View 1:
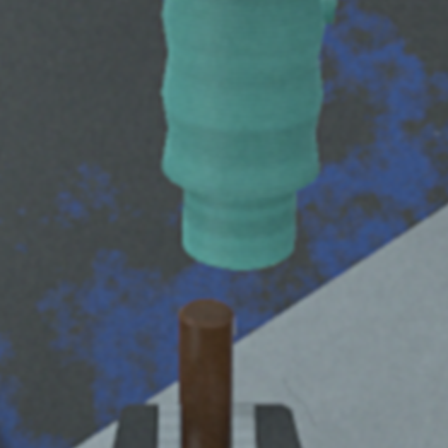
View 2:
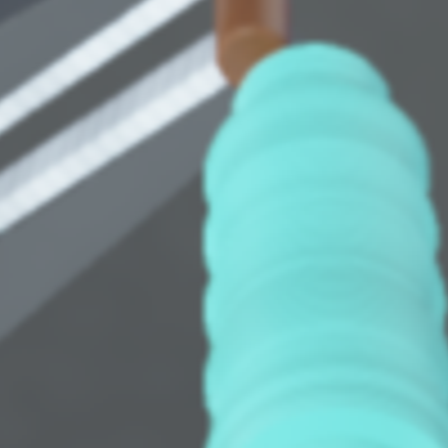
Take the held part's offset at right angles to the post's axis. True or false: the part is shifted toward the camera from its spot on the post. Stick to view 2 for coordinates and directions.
False

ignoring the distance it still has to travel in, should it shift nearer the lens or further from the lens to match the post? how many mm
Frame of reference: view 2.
nearer the lens, 0.7 mm

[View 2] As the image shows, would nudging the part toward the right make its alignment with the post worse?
Yes
